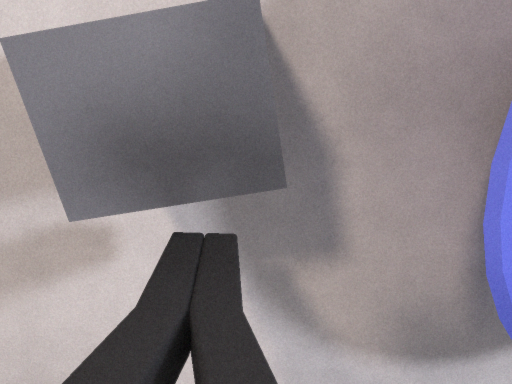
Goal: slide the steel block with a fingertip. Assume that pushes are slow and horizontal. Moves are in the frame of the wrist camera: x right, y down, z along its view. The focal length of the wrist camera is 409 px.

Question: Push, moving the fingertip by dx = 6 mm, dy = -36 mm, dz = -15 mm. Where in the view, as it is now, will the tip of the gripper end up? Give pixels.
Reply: [223, 102]

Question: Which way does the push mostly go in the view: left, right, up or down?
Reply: up

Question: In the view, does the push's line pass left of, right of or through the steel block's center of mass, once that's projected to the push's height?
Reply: Right of it

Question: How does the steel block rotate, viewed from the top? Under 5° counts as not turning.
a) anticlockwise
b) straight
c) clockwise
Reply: a

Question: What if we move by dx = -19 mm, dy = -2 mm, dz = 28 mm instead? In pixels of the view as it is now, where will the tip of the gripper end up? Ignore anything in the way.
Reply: [157, 234]

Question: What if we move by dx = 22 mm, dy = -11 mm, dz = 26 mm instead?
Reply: [283, 206]

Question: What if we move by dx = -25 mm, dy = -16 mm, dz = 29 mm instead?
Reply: [139, 191]

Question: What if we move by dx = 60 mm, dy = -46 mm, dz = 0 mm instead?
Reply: [436, 78]

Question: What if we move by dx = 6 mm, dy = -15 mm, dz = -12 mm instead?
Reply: [222, 199]
